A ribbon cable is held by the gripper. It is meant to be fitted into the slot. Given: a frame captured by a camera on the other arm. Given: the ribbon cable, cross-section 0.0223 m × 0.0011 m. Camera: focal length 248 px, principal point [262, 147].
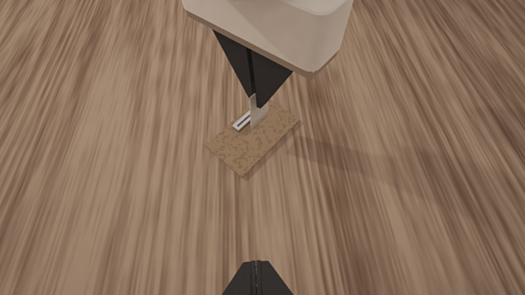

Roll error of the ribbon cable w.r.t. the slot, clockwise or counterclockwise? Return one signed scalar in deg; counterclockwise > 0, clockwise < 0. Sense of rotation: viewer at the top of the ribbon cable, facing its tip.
2
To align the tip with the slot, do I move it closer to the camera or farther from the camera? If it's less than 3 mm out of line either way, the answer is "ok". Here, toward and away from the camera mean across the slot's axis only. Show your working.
Tip at [259, 120], slot at [246, 118]
Gap along the axis ≈ 11.6 mm
Pushed straight in, it lands at [259, 128]
Its miss has a component of 11.0 px closer to the camera
Scale that way ≈ 0.92 px/mm
Offset = 11.0 / 0.92 = 12.0 mm
So: farther
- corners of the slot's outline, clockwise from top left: [236, 125], [254, 110], [255, 111], [238, 126]
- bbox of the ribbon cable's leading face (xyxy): [250, 113, 268, 129]
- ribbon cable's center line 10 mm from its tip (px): [259, 112]
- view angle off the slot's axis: 36°
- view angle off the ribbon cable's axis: 41°
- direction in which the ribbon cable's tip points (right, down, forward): [0.00, 0.57, 0.82]
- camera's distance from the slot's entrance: 22.9 cm
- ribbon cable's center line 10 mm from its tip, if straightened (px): [259, 113]
